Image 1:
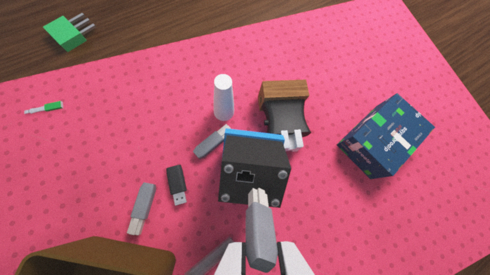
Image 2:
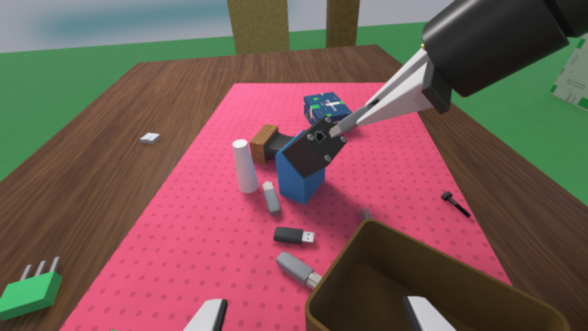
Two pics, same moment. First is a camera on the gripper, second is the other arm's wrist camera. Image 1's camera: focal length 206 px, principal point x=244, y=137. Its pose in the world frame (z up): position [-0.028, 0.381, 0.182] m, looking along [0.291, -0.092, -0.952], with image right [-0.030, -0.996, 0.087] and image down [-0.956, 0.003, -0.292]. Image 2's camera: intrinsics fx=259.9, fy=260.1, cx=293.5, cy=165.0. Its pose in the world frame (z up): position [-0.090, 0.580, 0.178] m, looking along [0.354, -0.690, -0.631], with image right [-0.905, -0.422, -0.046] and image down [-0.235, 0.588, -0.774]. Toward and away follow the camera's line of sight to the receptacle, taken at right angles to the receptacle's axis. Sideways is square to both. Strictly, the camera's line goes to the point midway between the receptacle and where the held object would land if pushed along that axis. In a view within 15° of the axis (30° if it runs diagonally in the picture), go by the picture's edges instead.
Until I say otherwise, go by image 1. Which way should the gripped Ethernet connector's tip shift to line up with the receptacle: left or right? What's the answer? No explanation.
Left
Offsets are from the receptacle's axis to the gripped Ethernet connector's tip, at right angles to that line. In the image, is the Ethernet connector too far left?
No
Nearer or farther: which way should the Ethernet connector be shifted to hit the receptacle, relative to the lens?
Nearer
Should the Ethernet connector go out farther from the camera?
No
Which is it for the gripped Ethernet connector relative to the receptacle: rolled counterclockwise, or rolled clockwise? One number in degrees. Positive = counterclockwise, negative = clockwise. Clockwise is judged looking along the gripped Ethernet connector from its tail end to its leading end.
-22
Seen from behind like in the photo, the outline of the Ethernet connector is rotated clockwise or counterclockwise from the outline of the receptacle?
clockwise
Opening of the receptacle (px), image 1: x=245, y=177
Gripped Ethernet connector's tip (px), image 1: x=257, y=194
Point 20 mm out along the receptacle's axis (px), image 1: x=245, y=196
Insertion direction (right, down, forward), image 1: [0.00, -0.45, 0.89]
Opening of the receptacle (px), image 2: x=320, y=136
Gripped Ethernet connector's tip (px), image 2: x=333, y=133
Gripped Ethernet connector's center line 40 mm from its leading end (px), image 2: x=363, y=114
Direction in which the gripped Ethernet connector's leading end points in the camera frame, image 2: [-0.55, 0.34, 0.76]
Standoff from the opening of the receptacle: 8.5 mm
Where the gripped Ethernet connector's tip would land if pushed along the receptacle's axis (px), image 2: x=328, y=137
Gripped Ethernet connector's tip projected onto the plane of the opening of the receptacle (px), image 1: x=256, y=186
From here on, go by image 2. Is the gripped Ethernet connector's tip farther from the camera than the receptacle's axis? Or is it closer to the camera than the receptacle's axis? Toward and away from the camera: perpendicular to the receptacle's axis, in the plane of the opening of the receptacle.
Farther
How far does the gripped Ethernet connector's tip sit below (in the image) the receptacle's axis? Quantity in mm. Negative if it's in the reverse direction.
5.2
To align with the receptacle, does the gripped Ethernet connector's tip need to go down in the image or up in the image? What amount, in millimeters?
Up, 5.2 mm
